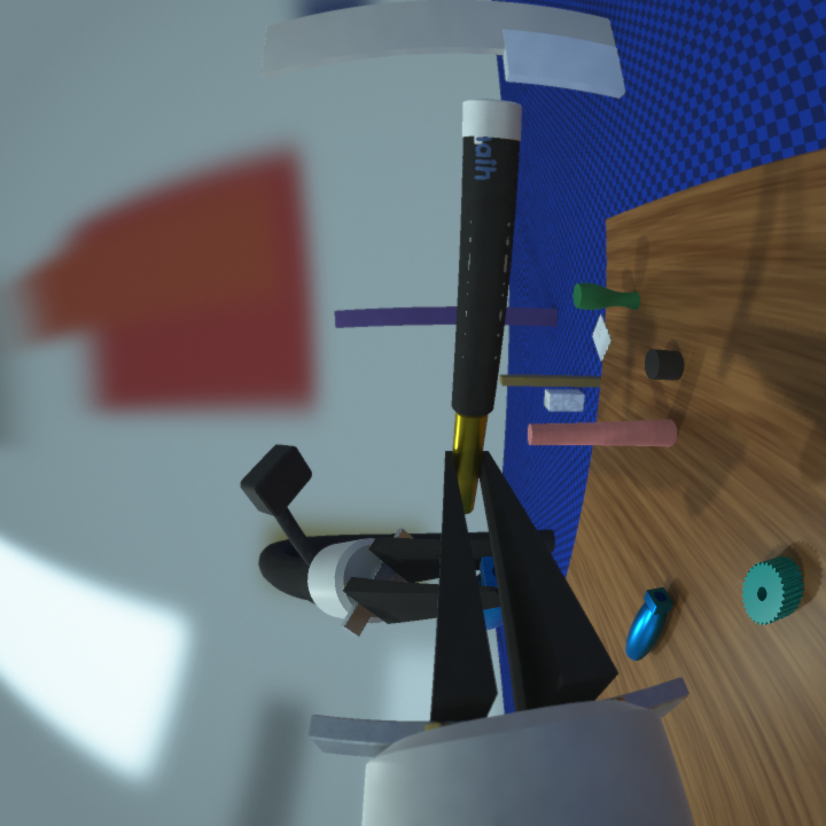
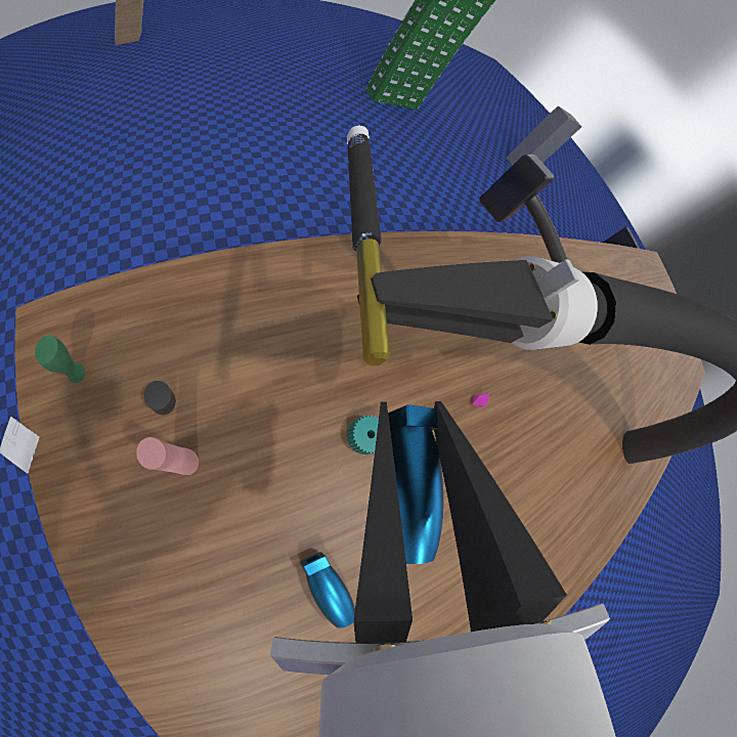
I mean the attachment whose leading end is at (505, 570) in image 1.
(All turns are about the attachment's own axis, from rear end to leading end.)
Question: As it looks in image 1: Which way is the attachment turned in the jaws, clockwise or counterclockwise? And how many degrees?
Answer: 27° counterclockwise

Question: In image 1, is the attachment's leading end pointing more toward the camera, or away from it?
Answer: Toward

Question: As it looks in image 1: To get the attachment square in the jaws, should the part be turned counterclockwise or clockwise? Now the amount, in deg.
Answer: 27° clockwise
